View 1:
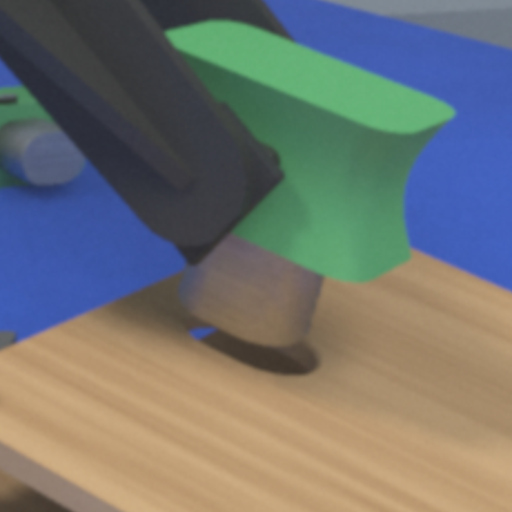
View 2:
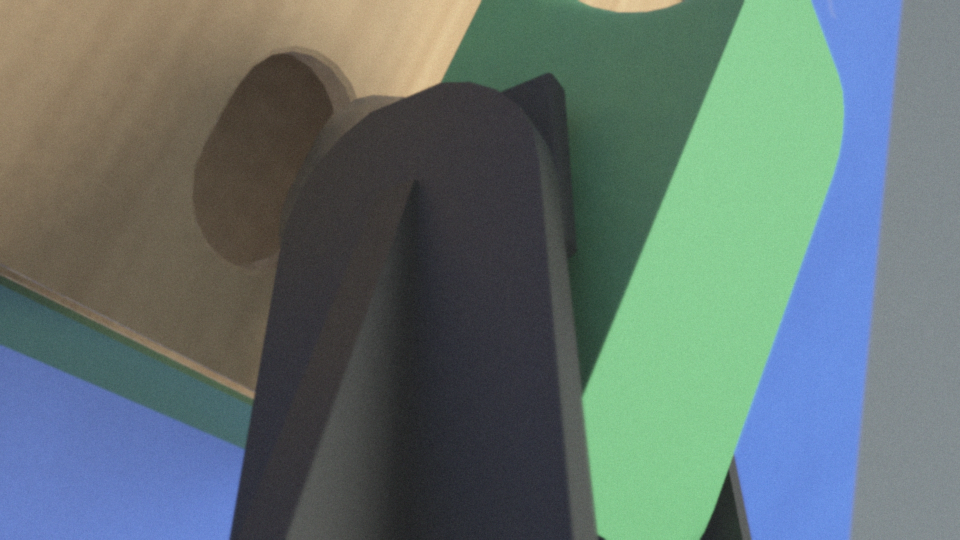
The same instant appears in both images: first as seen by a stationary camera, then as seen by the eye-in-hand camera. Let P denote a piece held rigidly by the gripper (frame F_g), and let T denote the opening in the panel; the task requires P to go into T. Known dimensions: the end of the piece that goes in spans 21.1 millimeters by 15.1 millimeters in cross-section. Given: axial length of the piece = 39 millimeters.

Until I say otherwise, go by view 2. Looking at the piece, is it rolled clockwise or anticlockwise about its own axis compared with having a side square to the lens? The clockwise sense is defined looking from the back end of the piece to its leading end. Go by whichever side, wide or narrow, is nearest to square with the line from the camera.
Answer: Clockwise

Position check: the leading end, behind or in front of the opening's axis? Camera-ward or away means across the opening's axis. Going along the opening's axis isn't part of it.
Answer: Behind

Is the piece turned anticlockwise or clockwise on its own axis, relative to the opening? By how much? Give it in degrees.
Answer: 0°

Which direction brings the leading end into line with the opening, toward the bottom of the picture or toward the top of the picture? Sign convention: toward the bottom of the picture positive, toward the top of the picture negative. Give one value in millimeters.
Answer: -2.5

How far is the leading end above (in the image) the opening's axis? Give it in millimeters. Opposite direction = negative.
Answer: -2.5
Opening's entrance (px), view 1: (252, 339)
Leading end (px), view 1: (241, 315)
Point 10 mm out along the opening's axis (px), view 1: (268, 282)
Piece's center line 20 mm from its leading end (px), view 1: (274, 194)
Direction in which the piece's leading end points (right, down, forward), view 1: [-0.21, 0.91, 0.37]
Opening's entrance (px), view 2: (283, 162)
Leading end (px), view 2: (352, 200)
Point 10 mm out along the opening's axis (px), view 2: (354, 172)
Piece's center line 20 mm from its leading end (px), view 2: (515, 229)
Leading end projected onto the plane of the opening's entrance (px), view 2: (315, 193)
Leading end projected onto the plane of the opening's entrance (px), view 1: (232, 347)
